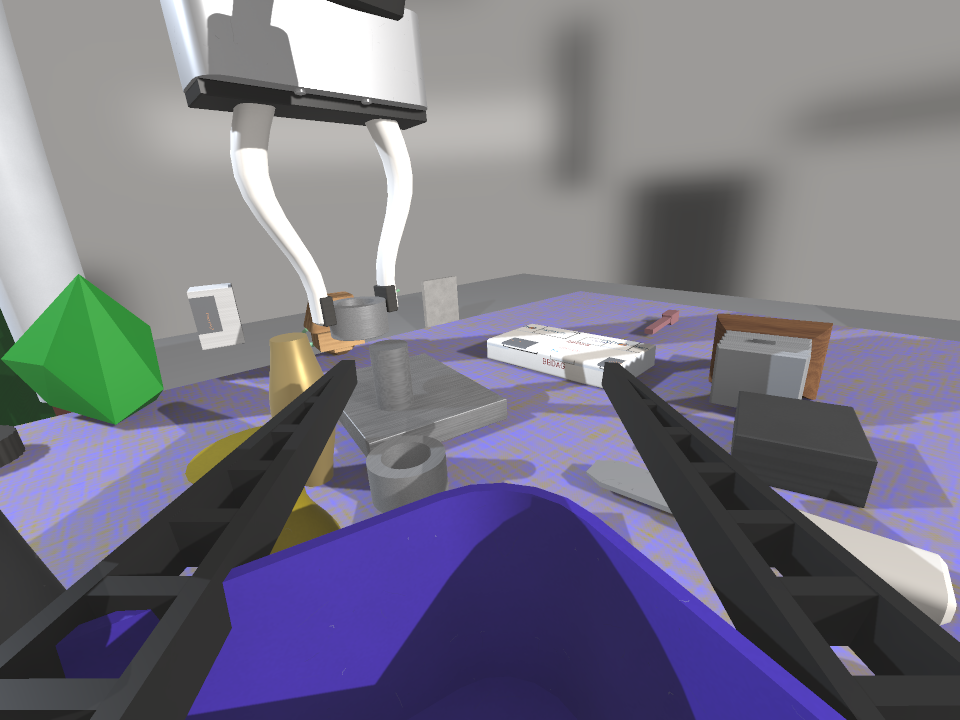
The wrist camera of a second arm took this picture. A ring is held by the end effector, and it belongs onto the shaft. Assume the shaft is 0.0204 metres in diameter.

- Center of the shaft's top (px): (388, 344)
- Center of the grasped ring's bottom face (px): (360, 332)
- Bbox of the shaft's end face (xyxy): [368, 339, 407, 350]
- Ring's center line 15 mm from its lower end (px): (356, 307)
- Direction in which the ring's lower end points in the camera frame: [0.05, 0.94, 0.33]
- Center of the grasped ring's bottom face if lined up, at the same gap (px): (387, 341)
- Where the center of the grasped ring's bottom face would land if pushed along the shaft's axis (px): (361, 335)

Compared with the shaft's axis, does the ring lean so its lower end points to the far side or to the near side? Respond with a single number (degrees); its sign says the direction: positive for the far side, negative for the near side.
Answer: 0

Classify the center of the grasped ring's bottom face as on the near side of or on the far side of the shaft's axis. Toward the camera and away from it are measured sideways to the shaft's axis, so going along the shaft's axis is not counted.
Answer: Far side

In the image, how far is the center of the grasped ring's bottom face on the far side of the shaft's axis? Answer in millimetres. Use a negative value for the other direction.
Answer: 25.5

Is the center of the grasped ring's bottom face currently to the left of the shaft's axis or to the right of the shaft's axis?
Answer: Left

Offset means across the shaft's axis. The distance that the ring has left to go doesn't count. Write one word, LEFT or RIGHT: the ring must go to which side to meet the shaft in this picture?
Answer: RIGHT
